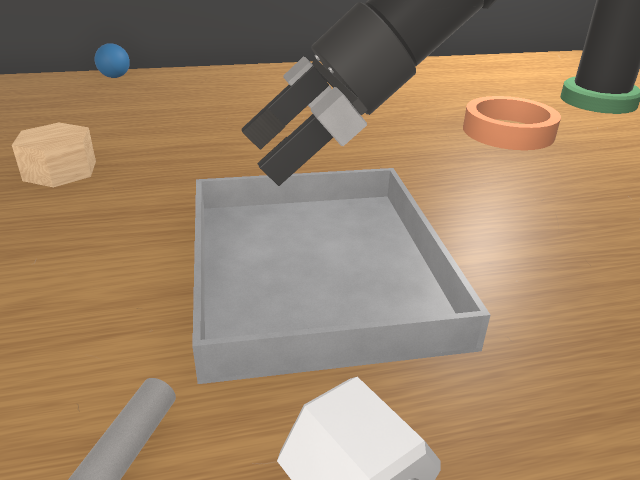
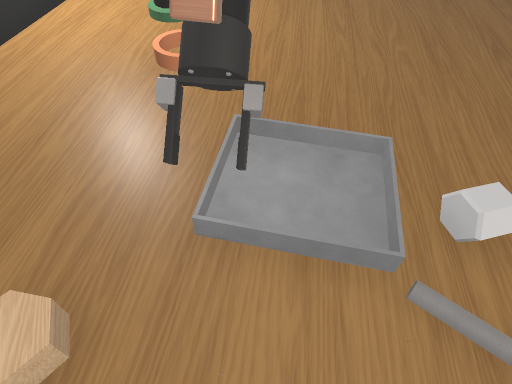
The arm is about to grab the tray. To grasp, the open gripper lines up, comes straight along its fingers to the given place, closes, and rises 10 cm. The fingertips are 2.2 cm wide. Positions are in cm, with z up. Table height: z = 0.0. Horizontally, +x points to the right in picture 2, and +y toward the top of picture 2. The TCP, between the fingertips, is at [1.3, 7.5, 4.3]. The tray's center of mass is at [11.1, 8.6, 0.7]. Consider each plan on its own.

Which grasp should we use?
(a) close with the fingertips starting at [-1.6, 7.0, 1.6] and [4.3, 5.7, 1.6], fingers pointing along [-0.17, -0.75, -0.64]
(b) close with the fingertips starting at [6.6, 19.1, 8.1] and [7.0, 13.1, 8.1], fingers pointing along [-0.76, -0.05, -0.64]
(a)

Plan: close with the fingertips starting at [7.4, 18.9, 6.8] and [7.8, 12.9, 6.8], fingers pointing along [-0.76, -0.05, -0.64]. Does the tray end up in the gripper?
No.

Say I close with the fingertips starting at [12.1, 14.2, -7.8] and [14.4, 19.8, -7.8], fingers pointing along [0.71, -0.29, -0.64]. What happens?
A finger hits the table on the way in.
